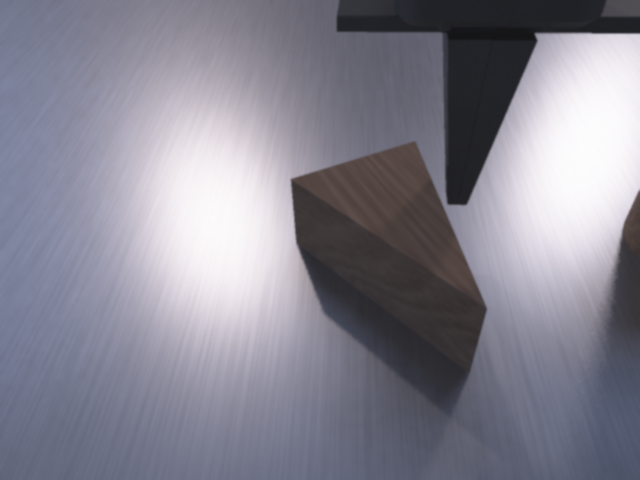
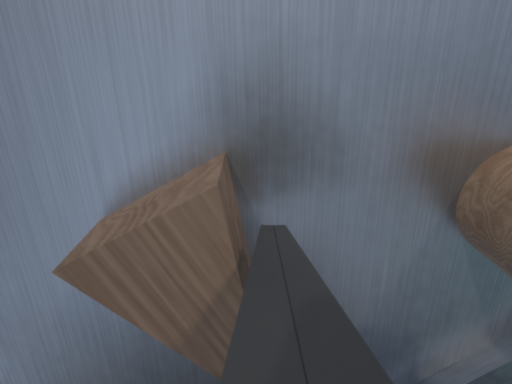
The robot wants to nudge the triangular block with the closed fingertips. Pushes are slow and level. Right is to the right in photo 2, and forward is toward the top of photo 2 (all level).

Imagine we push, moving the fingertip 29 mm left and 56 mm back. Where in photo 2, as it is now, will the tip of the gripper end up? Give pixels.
(205, 347)

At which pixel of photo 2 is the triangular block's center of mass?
(195, 269)

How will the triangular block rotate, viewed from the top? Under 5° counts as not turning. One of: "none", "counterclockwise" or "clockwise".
clockwise

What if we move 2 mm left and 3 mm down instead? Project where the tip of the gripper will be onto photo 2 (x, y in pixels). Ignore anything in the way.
(267, 232)

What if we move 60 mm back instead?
(269, 353)

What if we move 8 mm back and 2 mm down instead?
(271, 250)

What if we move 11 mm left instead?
(244, 235)
